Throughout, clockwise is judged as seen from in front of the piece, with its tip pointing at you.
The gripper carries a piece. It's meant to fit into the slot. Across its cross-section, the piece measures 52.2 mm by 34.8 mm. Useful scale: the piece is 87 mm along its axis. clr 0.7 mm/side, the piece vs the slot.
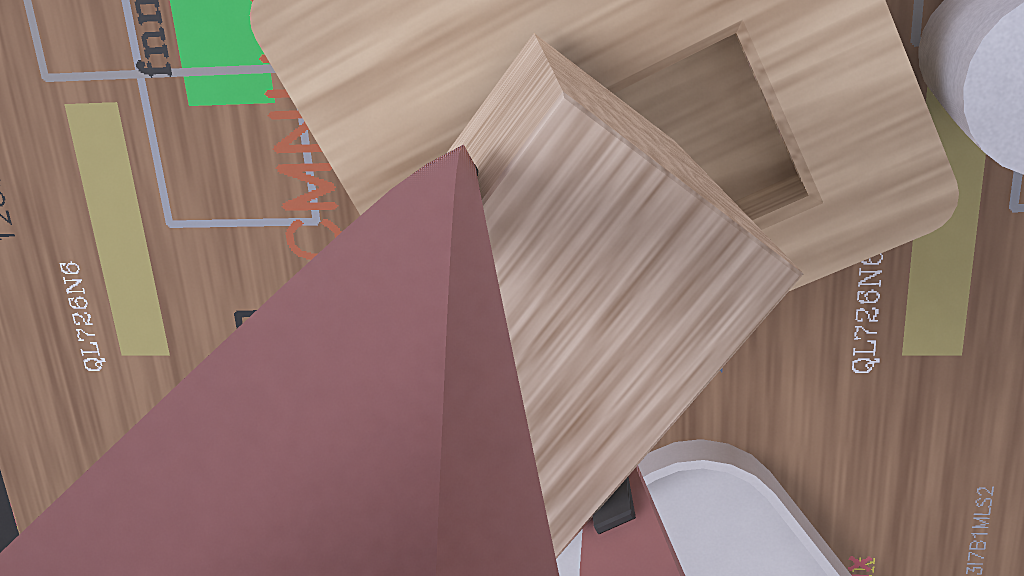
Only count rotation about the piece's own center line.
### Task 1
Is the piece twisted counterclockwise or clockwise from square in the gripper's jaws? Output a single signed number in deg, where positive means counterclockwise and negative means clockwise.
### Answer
-25.6
